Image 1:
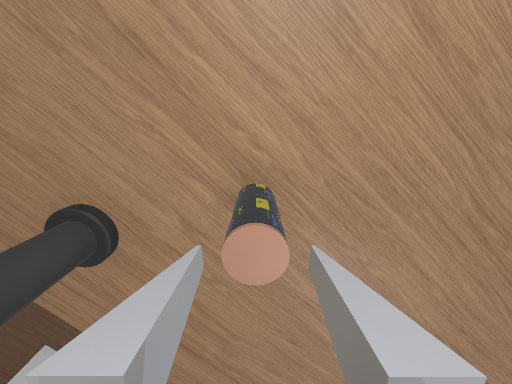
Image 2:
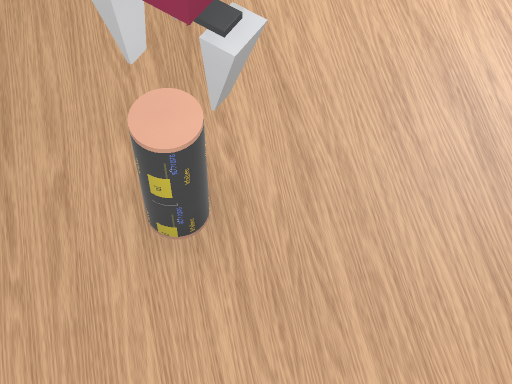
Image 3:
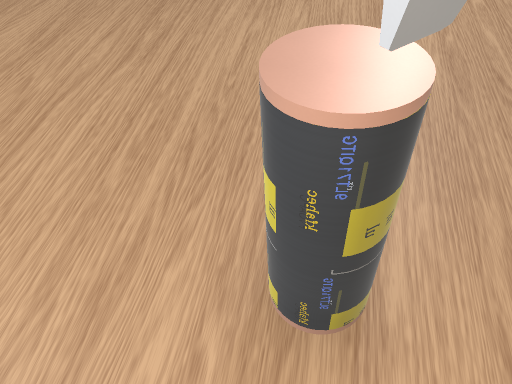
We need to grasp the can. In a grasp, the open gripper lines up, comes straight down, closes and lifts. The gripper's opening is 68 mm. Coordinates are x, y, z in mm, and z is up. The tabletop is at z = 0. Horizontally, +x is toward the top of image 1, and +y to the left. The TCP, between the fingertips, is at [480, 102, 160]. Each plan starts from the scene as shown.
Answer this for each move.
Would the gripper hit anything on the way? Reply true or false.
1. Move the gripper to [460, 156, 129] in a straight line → true
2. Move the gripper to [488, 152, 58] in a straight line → true
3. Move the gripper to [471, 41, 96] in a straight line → true
